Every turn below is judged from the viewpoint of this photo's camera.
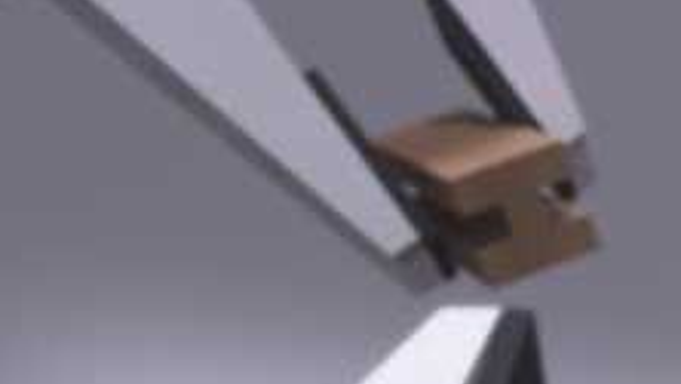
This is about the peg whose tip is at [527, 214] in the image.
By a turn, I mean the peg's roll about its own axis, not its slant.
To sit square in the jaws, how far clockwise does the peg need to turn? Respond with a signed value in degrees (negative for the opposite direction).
-13
